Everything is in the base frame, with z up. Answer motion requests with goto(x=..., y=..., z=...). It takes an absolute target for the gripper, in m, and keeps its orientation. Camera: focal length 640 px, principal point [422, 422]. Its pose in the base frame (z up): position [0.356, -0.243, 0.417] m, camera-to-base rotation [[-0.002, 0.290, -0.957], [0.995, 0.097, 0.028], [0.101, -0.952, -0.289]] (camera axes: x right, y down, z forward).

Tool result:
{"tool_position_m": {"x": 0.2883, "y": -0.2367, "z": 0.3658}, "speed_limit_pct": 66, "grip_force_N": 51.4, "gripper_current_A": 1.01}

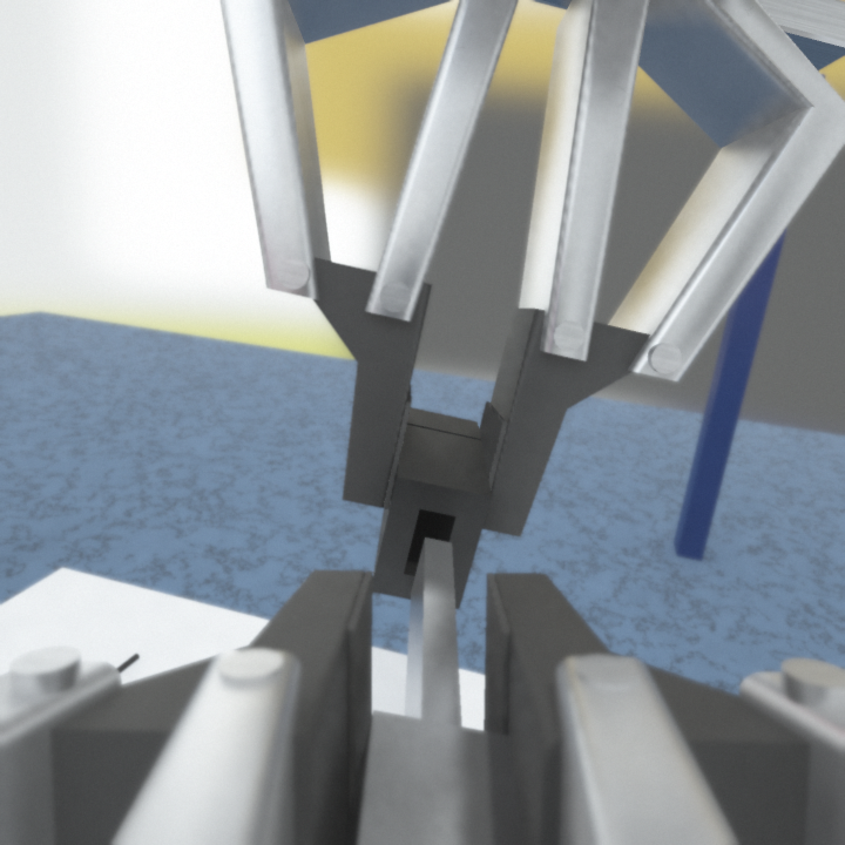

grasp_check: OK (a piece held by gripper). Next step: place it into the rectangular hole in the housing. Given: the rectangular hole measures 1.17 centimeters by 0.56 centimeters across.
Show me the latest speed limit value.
66%

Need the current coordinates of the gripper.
{"x": 0.2883, "y": -0.2367, "z": 0.3658}

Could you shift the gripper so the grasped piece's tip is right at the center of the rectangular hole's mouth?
goto(x=0.2883, y=-0.2374, z=0.3697)
